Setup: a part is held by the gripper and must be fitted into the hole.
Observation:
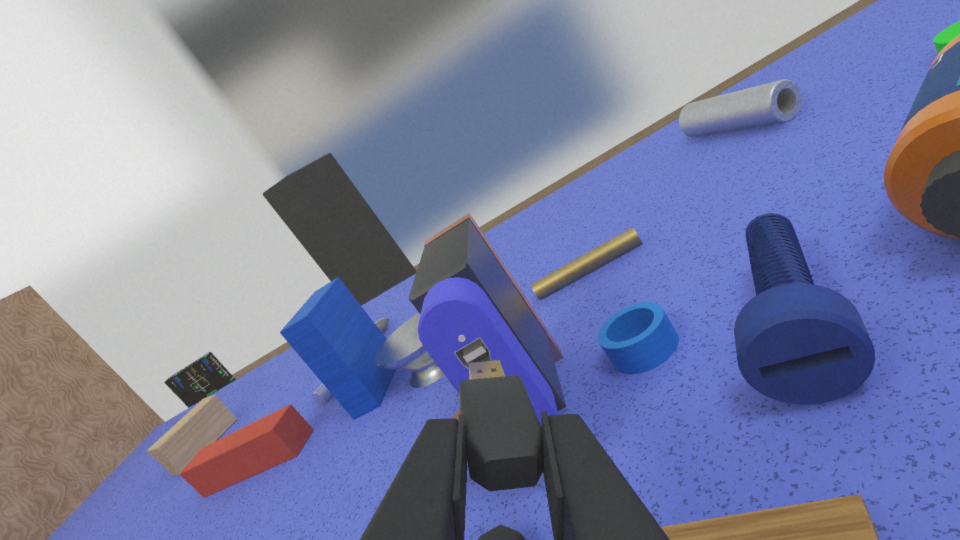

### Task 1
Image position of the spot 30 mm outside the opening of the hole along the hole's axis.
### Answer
(474, 417)
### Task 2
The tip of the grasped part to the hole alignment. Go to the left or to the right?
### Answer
Left
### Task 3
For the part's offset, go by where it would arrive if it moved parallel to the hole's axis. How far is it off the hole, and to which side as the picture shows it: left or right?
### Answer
3 mm to the right
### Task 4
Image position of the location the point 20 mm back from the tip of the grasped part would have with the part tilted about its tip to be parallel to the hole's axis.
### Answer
(486, 419)
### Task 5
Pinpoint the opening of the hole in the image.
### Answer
(474, 355)
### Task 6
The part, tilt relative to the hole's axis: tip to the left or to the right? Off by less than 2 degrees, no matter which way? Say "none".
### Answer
Left
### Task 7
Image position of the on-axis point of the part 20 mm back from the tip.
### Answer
(495, 413)
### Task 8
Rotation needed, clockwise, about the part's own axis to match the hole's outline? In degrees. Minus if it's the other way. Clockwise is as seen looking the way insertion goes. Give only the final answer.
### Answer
-30
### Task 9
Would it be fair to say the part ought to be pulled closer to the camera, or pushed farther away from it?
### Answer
pushed
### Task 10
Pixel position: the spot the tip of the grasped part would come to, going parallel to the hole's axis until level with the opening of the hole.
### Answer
(484, 349)
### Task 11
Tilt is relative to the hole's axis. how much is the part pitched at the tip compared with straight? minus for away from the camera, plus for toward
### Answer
-4°
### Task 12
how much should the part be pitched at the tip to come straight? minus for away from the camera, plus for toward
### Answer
+4°
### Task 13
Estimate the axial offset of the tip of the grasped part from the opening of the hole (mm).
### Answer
14
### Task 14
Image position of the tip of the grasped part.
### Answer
(484, 374)
